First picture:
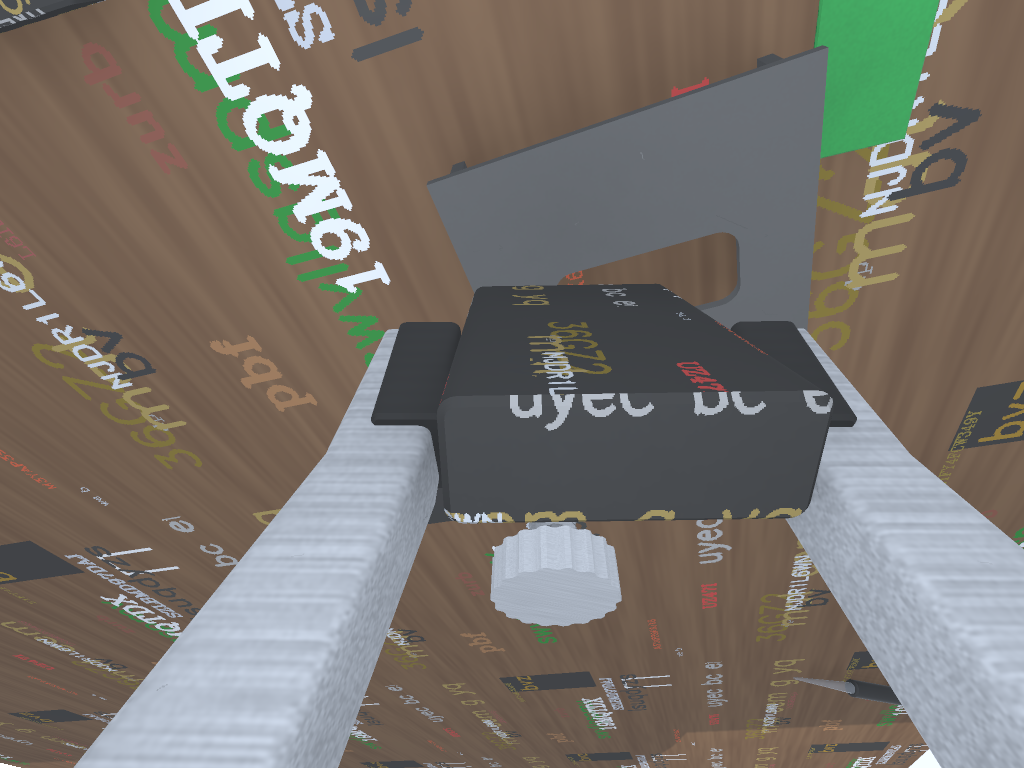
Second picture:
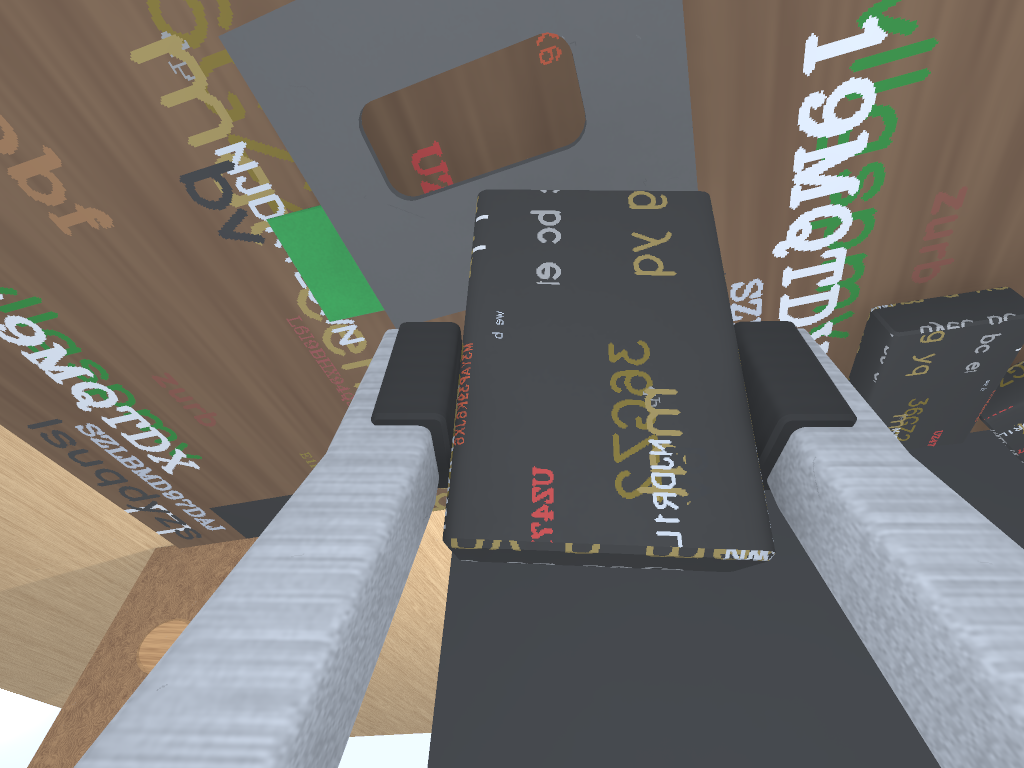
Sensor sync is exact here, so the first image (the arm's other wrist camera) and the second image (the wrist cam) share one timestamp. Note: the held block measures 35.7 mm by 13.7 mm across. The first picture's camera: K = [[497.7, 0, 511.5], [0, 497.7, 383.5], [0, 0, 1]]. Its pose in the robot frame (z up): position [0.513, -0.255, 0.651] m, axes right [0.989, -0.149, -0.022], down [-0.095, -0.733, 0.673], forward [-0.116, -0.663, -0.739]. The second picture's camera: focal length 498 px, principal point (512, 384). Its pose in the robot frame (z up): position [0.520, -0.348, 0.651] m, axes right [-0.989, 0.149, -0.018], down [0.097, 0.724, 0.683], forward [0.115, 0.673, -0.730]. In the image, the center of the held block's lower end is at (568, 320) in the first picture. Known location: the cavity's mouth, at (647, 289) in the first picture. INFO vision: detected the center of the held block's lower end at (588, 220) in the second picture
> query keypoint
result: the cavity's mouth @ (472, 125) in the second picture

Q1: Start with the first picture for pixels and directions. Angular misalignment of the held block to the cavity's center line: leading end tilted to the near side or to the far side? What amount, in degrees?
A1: Far side, 19 deg
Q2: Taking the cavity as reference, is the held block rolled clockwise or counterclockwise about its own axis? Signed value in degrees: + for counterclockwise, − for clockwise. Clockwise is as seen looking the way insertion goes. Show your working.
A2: Across its leading end, its midline runs from (479, 321) to (658, 318)
Matched to the cavity, that would run from (484, 347) to (656, 292)
So it's rolled about 18° clockwise
Answer: -18
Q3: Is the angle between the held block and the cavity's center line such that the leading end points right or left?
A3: Left
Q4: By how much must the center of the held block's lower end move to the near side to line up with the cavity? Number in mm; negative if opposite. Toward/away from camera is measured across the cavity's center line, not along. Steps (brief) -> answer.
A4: The first picture: leading end at (568, 320), cavity at (647, 289)
The second picture: leading end at (588, 220), cavity at (472, 125)
Let g be the gap along the axis, d the offset away from the first picture's camera, and s the offset to the right in the first picture
s ≈ -17.1 mm
In the first picture it looks 0.3 mm out along the axis: 0.56 g + 0.82 d + 0.1 s = 0.3
In the second picture it looks 7.4 mm out along the axis: 0.28 g - 0.77 d + 0.57 s = 7.4
Solving: g = 23.6 mm, d = -13.7 mm
Answer: -13.7
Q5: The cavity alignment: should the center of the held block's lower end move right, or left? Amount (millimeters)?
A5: Right, 17.1 mm
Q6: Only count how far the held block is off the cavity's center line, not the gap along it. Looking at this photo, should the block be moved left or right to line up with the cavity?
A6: It should be moved right.
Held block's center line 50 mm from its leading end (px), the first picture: (625, 449)
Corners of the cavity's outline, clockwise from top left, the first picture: (551, 278), (738, 226), (740, 300), (571, 342)
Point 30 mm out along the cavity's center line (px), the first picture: (675, 373)
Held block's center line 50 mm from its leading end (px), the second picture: (599, 534)
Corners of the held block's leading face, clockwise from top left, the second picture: (481, 189), (706, 191), (684, 247), (487, 244)
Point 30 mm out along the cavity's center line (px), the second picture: (456, 188)
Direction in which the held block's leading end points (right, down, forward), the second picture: [0.04, -0.90, 0.44]
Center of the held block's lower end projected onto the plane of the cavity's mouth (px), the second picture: (577, 167)
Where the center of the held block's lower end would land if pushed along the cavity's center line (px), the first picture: (562, 259)
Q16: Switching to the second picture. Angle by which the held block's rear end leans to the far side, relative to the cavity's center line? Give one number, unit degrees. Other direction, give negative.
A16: 21
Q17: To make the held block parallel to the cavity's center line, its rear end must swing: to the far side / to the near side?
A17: Near side
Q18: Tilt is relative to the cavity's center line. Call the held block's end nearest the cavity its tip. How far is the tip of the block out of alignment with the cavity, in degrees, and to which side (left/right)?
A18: 2 degrees, right
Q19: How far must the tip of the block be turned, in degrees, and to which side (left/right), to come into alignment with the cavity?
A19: 2 degrees, left
